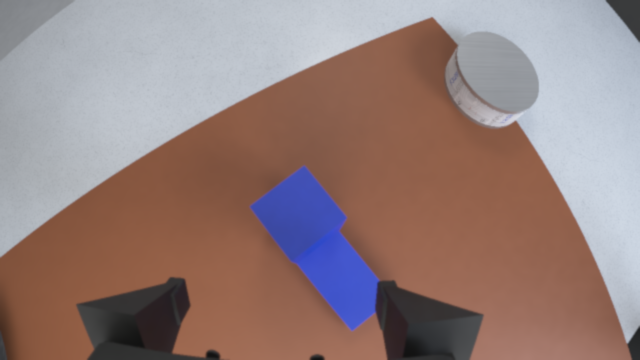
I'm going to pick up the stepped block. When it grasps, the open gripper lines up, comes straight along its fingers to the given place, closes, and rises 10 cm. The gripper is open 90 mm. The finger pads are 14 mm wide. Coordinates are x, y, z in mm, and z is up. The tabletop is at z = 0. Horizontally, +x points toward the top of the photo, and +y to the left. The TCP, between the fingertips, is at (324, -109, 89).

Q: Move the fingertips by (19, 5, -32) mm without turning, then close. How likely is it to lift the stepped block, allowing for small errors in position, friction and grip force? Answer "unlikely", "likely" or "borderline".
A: unlikely

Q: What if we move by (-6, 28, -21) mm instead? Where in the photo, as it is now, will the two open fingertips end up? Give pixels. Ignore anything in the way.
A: (157, 297) and (316, 305)

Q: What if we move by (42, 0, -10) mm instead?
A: (198, 212) and (370, 212)

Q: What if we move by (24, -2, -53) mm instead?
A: (222, 251) and (362, 252)
